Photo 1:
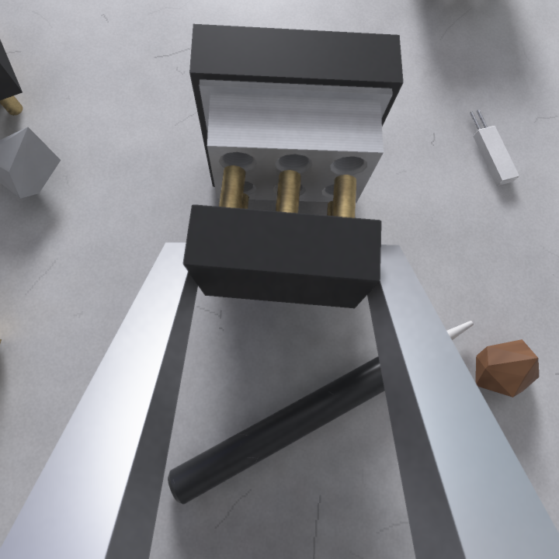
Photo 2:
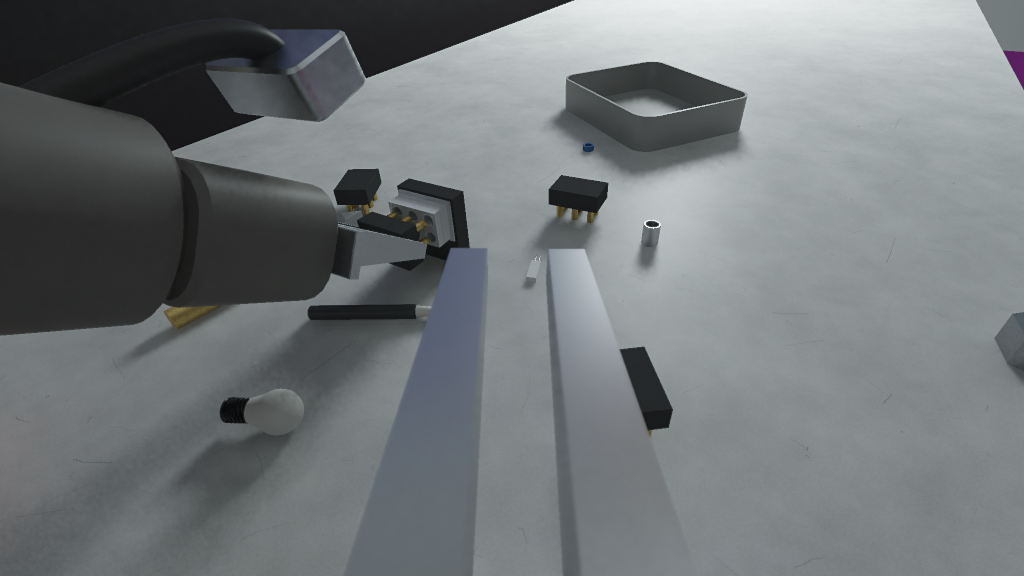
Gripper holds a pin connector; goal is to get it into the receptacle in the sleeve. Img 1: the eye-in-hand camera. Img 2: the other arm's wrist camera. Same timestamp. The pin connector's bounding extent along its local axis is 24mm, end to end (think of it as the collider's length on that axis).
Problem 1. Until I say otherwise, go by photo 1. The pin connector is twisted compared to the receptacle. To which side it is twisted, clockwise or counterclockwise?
Counterclockwise
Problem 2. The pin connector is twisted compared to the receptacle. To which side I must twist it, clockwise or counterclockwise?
Clockwise
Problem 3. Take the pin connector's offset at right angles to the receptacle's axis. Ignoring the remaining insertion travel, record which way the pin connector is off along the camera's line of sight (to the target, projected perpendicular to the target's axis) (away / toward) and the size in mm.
Away, 0.8 mm
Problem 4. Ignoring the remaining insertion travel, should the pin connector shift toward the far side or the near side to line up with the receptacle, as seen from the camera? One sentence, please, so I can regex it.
It should shift toward the near side.
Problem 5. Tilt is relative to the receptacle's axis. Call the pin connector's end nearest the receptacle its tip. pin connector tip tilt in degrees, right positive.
4
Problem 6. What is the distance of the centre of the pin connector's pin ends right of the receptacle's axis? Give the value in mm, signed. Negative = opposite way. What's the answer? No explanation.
-0.5
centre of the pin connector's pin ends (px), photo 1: (289, 188)
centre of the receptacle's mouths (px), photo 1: (291, 178)
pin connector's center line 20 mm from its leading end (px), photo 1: (281, 271)
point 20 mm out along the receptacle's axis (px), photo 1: (291, 261)
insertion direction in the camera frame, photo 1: [0.01, -0.97, 0.26]
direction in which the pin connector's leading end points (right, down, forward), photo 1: [0.09, -0.96, 0.26]
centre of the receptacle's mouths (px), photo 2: (413, 224)
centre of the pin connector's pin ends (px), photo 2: (411, 227)
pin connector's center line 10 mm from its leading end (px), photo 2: (399, 234)
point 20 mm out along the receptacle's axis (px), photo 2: (392, 240)
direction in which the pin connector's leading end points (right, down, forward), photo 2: [0.56, -0.53, 0.64]
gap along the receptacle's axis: 2.3 mm
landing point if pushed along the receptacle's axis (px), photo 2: (413, 225)
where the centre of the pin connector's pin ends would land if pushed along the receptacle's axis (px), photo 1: (289, 179)
